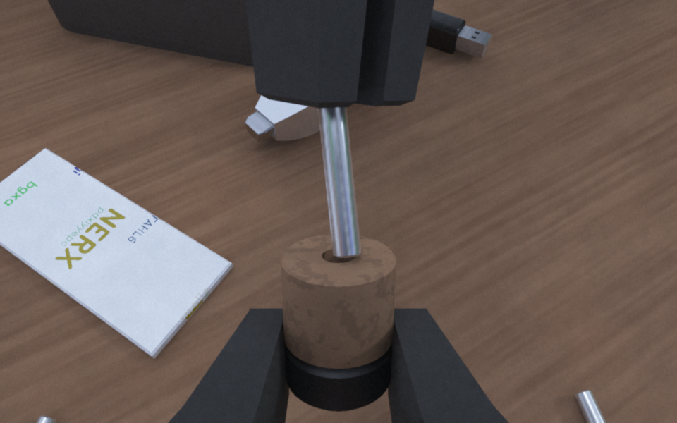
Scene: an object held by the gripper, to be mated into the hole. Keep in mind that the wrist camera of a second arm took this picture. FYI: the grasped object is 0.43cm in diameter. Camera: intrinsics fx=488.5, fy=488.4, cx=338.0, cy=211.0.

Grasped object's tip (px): (347, 256)
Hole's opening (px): (338, 255)
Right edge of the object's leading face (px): (361, 254)
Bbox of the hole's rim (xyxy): [321, 248, 355, 263]
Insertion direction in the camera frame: [0.00, 0.94, 0.35]
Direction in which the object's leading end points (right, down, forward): [0.10, 0.99, 0.04]
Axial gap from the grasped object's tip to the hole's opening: 0.0007 m
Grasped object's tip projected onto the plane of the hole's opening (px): (347, 260)

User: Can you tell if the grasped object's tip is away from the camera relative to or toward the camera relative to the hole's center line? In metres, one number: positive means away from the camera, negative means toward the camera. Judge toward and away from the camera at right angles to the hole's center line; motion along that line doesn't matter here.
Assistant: -0.0017

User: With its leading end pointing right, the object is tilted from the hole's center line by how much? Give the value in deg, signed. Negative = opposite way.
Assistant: +6.2

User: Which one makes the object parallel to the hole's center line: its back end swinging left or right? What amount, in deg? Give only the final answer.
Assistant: 6.2° right

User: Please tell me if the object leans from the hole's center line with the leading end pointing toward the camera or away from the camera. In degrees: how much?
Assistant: 18.3° toward

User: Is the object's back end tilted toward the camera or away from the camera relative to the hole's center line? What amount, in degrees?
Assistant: 18.3° away
